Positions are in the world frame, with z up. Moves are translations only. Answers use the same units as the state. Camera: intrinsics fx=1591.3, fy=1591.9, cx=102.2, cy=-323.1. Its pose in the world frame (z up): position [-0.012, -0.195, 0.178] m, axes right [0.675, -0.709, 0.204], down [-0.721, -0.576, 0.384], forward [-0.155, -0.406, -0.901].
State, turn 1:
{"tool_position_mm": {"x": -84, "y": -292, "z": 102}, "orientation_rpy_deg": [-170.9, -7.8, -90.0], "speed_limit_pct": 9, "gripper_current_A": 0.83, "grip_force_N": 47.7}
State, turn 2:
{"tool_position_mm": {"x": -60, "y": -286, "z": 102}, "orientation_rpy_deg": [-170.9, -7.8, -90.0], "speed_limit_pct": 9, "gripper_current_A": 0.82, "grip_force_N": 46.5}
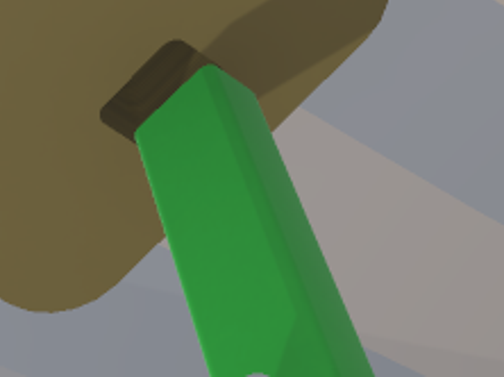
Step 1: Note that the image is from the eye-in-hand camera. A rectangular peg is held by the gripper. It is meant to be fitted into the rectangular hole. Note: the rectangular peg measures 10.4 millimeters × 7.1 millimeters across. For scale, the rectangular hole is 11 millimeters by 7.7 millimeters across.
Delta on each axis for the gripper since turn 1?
{"x": 24, "y": 6, "z": 0}
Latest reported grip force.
46.5 N
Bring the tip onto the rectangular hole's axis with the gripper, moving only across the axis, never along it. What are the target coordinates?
{"x": -61, "y": -284, "z": 102}
